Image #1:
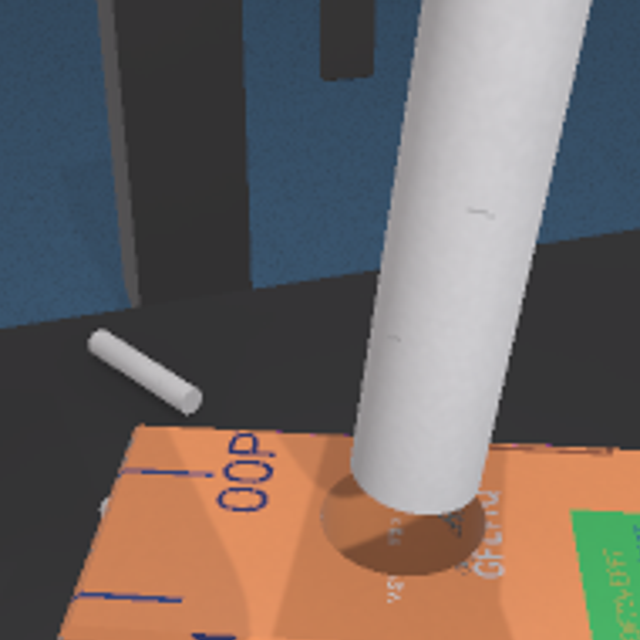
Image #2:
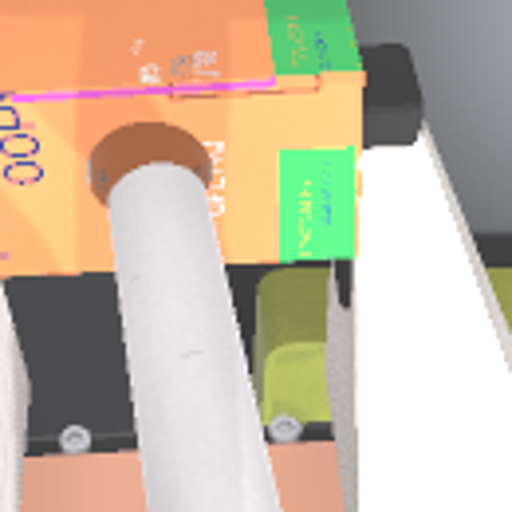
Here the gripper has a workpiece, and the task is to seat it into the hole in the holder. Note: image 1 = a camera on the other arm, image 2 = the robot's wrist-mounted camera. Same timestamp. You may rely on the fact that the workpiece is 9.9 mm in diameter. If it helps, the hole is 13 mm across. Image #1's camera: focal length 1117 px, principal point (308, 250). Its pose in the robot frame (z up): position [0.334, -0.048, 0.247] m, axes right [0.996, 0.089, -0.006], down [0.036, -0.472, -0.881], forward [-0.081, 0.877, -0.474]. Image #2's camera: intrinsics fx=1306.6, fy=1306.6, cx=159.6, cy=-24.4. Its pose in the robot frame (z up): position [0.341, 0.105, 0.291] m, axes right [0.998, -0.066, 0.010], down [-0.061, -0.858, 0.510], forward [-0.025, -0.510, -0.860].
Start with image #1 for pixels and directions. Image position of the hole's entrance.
(403, 516)
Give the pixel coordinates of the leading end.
(415, 469)
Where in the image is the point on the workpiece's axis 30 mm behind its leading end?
(486, 100)
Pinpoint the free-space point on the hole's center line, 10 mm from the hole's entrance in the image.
(407, 411)
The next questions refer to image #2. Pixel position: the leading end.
(157, 203)
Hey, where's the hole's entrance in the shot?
(149, 172)
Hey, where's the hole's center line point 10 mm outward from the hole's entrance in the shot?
(149, 239)
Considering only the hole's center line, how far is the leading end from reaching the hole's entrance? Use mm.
4.7 mm
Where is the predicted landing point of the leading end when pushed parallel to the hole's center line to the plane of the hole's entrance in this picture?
(157, 172)
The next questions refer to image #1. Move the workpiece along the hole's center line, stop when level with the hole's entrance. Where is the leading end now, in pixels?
(412, 517)
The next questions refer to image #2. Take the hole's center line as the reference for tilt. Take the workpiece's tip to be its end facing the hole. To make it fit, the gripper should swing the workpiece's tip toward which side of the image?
Right
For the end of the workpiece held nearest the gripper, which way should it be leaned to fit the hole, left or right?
left
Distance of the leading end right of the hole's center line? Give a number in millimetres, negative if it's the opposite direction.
0.8
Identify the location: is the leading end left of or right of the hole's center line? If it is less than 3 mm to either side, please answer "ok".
ok
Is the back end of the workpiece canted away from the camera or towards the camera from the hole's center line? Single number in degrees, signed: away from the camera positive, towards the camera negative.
0
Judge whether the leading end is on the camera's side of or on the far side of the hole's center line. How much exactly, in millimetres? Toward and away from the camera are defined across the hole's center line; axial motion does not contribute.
0.0 mm
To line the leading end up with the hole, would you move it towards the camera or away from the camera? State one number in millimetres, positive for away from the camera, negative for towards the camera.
0.0
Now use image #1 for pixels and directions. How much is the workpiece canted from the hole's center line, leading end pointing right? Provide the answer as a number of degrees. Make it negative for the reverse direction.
-6
